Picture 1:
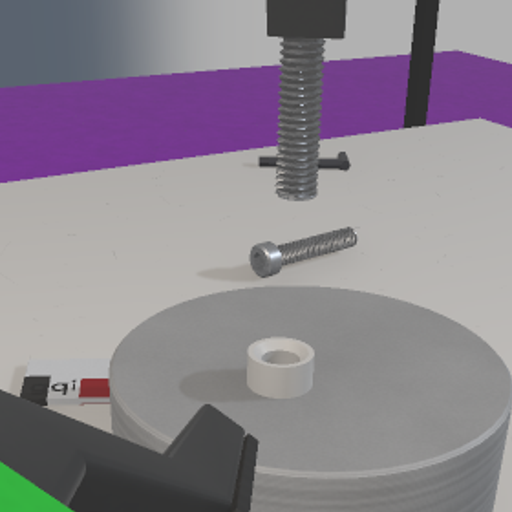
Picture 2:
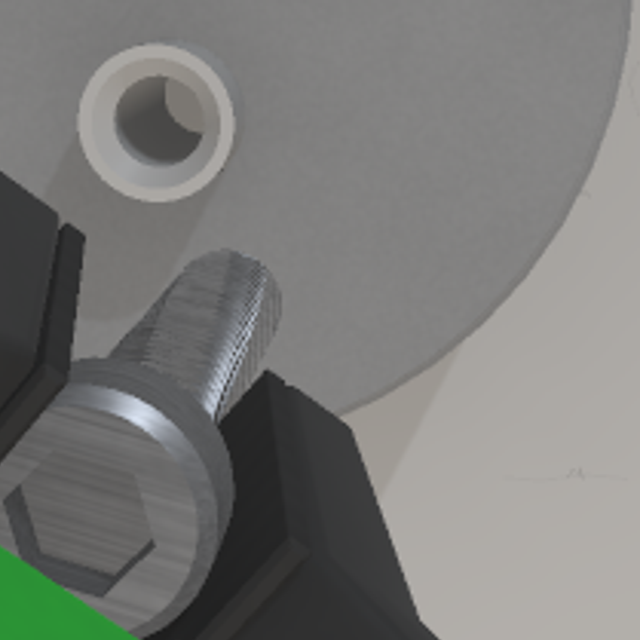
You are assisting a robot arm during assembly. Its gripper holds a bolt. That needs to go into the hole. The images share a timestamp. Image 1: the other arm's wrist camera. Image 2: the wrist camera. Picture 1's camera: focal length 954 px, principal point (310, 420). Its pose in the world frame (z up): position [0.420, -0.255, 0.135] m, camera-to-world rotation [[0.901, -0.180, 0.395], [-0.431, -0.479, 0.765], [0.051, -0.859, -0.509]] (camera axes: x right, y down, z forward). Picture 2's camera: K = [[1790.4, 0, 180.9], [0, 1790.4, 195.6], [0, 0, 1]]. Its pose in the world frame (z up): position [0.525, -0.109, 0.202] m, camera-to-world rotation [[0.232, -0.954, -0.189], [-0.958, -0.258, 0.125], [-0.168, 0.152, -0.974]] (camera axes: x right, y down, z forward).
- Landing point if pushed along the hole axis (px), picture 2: (289, 211)
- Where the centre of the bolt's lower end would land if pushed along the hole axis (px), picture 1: (287, 384)
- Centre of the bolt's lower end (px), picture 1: (296, 194)
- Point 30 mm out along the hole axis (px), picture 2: (83, 168)
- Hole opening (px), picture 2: (155, 123)
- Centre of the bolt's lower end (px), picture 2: (227, 303)
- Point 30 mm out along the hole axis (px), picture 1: (286, 219)

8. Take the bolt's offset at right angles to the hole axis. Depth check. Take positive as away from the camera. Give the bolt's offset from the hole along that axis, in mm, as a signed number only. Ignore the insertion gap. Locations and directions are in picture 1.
-14.7

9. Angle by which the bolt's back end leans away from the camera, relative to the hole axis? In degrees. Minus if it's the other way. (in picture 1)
0

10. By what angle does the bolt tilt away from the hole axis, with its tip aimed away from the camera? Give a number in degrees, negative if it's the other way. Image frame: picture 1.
0
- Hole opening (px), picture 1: (280, 351)
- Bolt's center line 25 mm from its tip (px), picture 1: (302, 52)
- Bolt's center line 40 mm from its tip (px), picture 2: (109, 477)
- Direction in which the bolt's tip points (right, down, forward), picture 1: [-0.05, 0.86, 0.51]
